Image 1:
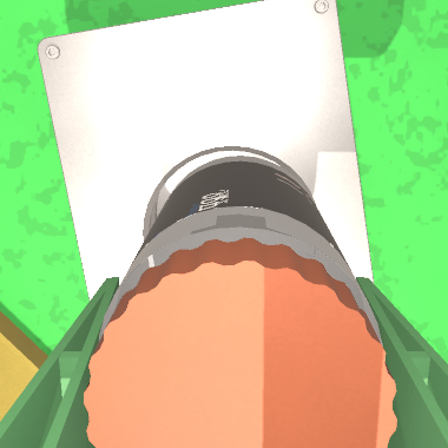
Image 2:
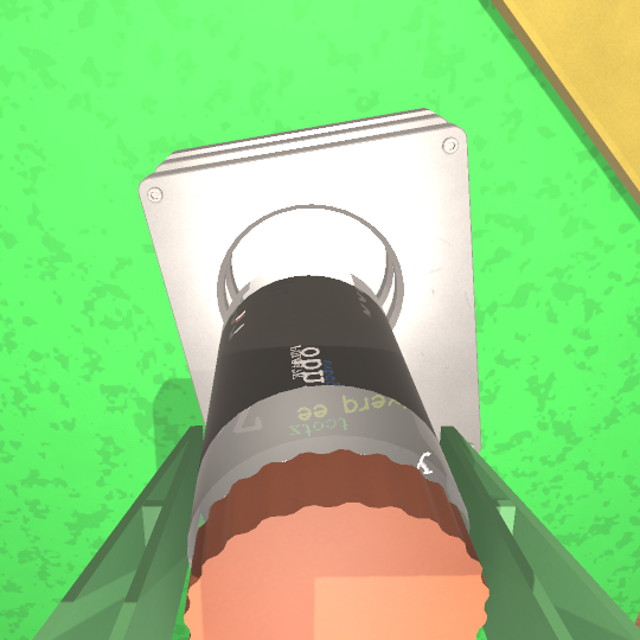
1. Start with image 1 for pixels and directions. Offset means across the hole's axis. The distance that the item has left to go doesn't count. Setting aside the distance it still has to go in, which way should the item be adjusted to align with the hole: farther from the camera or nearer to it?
Farther
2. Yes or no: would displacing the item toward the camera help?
No
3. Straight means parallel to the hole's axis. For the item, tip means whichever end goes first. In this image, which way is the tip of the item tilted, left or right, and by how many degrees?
Right, 2.6 degrees
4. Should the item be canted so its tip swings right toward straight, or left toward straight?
Left
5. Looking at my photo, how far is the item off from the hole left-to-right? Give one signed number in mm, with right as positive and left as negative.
+3 mm
